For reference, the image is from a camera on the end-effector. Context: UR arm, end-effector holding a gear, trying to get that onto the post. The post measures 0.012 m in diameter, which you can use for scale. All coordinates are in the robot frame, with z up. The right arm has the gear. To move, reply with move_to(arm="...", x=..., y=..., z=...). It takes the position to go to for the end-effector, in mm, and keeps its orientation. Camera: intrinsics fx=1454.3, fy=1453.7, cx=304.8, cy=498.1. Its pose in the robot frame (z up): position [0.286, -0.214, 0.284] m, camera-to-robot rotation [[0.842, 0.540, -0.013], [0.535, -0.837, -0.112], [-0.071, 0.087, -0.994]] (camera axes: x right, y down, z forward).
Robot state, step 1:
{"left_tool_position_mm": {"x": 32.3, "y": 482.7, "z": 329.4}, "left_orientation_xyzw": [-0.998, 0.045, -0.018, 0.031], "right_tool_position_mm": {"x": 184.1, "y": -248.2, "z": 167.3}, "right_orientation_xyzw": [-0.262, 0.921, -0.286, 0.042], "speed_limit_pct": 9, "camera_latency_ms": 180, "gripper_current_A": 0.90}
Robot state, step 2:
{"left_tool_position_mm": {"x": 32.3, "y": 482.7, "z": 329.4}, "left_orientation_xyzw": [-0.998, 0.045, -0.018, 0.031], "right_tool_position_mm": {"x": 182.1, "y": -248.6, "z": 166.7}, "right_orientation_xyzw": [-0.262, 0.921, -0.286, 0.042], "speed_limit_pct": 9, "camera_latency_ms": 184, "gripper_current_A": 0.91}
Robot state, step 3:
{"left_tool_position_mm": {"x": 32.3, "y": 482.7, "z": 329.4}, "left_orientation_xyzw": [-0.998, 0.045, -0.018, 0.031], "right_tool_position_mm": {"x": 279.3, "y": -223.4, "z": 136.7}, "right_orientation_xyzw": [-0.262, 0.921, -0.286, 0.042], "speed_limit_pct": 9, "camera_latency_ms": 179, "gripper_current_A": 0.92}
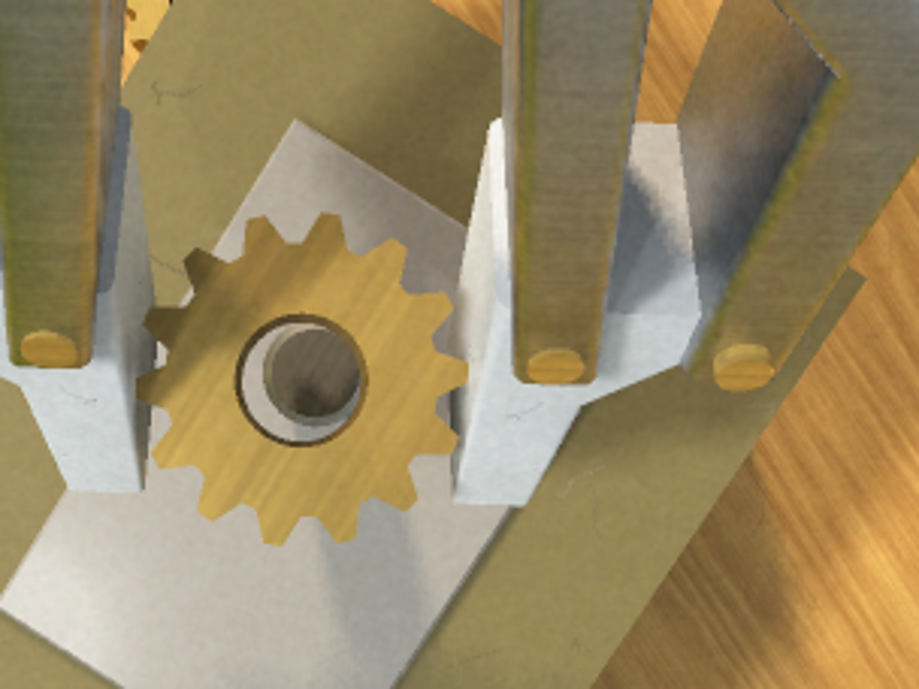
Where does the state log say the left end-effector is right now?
{"x": 32.3, "y": 482.7, "z": 329.4}
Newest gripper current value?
0.92 A
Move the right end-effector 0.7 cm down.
move_to(arm="right", x=279.3, y=-223.4, z=129.7)
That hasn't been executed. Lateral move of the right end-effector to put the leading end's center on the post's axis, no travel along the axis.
move_to(arm="right", x=279.4, y=-222.3, z=136.7)
